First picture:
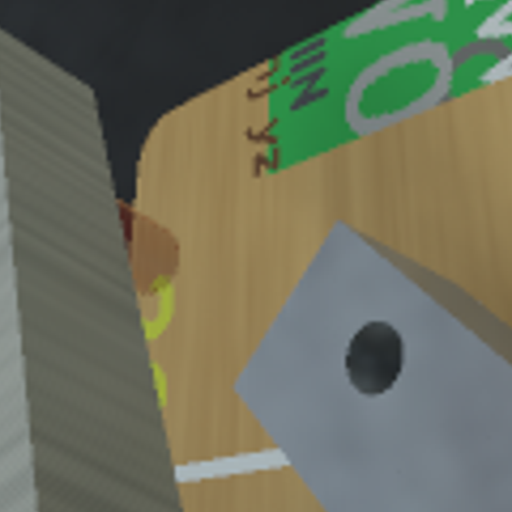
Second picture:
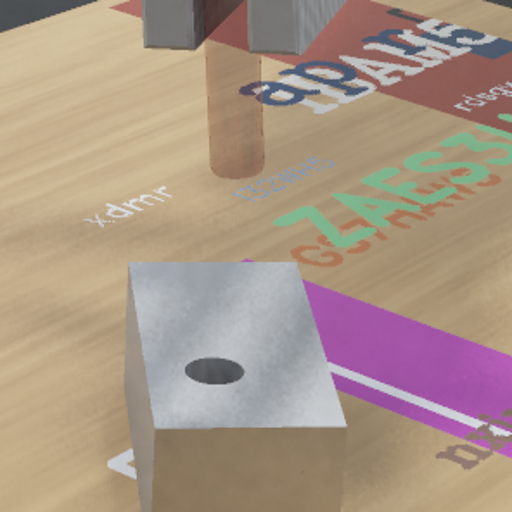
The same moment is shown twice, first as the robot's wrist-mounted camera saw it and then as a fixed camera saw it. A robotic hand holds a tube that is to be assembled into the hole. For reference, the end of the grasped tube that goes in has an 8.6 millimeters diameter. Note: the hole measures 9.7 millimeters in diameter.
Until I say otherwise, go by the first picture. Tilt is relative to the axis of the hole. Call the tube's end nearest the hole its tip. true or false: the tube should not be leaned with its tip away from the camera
true

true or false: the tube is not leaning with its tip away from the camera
false

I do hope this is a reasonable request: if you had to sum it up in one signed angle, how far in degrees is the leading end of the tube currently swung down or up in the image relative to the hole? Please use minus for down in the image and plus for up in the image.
-4°

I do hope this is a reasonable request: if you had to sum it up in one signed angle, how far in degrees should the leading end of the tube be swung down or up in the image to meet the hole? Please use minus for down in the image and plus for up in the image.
+4°

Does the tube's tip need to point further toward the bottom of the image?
No

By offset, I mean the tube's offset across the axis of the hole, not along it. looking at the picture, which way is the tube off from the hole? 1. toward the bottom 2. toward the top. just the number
1

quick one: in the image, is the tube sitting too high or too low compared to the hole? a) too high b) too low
b
